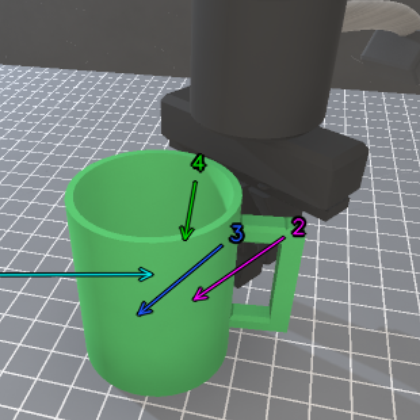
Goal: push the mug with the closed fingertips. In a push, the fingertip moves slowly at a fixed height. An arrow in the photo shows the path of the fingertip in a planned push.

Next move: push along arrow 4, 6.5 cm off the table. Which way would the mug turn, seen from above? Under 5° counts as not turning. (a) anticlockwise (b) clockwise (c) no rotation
b
